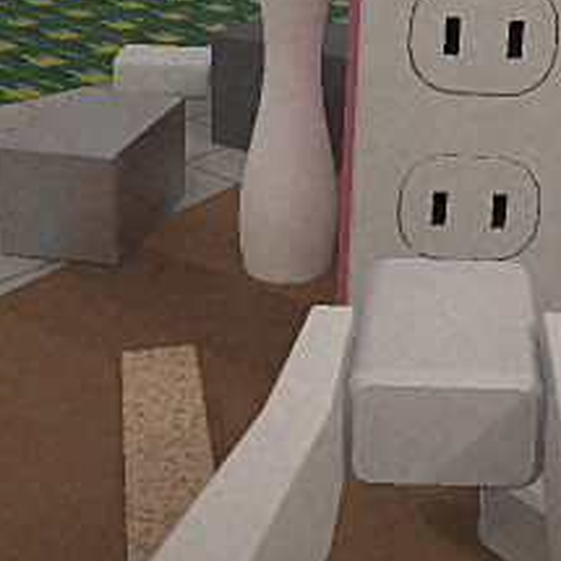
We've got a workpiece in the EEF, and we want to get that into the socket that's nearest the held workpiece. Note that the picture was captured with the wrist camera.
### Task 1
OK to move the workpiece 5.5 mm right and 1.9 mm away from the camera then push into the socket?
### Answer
Not yet. Swing the workpiece's tail end 3.7° right and 3.1° away from the camera, pivoting on its tip. Twist it 2.5° clockwise, as seen from its tail end. Then make that move, and slide it straight in.
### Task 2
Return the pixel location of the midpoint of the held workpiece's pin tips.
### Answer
(449, 262)
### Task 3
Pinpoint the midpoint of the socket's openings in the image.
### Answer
(469, 210)
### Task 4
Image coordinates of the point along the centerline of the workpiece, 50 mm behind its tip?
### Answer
(445, 410)
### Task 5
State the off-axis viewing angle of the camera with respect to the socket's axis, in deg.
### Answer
23.9°
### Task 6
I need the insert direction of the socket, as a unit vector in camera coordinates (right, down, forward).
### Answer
[-0.07, -0.31, 0.95]
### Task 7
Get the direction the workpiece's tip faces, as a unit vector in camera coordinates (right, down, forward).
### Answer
[0.00, -0.27, 0.96]
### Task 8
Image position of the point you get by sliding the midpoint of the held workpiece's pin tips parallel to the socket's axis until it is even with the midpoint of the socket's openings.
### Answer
(442, 206)
